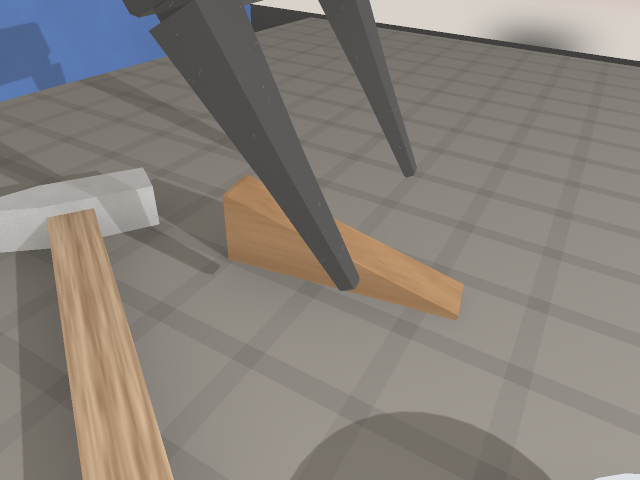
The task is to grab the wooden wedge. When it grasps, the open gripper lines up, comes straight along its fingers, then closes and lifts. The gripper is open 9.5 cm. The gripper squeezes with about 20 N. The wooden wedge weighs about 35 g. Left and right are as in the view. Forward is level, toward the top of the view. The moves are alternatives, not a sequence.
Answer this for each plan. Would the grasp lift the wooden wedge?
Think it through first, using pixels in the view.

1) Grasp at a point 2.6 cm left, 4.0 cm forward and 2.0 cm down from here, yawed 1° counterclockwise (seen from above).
Open fingertips: (291, 258) and (352, 174)
Their height above the table: 1.7 cm
Way in: clear.
The fingers overlap it by 1.8 cm from their tips.
Width at the pads: 2.6 cm
Once gripped, the pads press on it about 10° from head-on.
Weight: about 35 g
Center of mass: (312, 245)
The pads can hold that.
Answer: Yes

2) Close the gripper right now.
Open fingertips: (354, 281) and (409, 176)
Their height above the table: 3.7 cm
Way in: clear.
Between the pads: nothing. They close 2.5 cm to the side of it.
Answer: No
